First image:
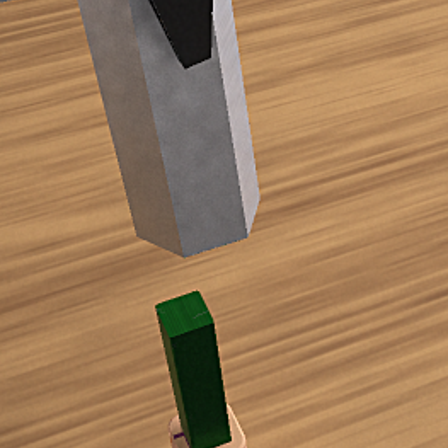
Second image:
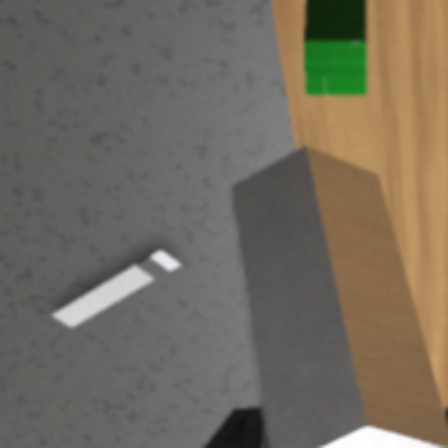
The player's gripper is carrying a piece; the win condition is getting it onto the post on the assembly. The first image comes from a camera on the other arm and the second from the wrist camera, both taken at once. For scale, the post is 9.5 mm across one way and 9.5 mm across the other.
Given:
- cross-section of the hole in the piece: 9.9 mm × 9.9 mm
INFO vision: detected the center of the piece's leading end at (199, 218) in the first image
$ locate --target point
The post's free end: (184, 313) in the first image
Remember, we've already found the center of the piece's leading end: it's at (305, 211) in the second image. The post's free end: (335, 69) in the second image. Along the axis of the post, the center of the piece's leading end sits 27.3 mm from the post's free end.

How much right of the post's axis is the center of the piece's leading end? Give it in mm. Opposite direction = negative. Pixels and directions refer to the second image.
-4

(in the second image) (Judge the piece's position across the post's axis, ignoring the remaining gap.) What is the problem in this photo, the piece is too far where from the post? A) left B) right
A

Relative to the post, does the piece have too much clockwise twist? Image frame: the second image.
Yes.

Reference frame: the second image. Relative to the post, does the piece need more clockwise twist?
No.

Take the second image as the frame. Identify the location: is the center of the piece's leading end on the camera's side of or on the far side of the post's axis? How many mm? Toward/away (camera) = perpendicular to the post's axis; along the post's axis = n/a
5 mm to the far side

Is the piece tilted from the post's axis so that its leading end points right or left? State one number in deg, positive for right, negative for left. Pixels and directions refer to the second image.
-9.2

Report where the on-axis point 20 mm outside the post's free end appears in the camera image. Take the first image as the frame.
(171, 242)

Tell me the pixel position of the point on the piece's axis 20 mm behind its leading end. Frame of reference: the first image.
(179, 118)

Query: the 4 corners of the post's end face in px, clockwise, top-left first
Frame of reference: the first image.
(154, 304), (198, 289), (214, 322), (169, 338)

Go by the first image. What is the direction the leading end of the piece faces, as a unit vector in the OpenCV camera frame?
[0.13, 0.73, 0.67]

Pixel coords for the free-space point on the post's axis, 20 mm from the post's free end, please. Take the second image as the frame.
(334, 150)

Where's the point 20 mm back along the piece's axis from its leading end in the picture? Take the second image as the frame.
(326, 312)

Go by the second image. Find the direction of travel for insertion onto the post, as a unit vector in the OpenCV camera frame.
[0.00, -0.75, 0.66]

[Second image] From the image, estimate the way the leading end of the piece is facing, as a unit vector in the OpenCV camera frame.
[-0.16, -0.74, 0.65]

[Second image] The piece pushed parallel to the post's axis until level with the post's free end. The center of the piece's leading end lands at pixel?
(310, 96)

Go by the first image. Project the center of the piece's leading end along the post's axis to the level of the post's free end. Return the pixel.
(214, 319)
